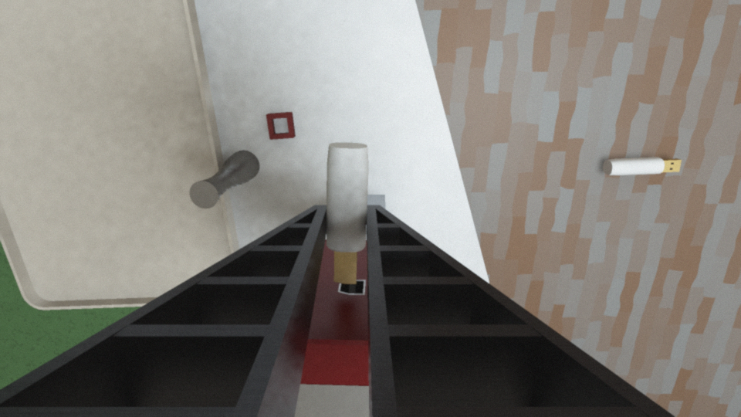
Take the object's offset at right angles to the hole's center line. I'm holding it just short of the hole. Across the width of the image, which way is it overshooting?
To the left.

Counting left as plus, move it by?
-2.2 mm

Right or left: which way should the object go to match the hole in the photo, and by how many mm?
Right, 2.2 mm

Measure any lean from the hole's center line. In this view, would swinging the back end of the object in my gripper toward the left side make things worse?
No

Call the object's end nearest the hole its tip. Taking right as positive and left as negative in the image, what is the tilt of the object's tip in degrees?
-1.9°

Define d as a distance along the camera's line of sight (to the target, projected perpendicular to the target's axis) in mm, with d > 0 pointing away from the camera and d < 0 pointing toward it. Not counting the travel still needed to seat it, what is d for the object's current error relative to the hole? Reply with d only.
-3.1

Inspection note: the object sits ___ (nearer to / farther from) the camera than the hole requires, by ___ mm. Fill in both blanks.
Nearer to, 3.1 mm
